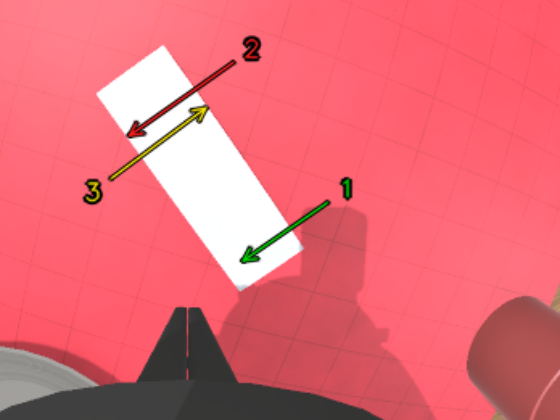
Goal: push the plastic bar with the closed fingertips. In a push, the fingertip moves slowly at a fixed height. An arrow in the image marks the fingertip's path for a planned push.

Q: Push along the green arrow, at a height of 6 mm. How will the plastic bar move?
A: It slides, and turns clockwise by about 25° (seen from above).
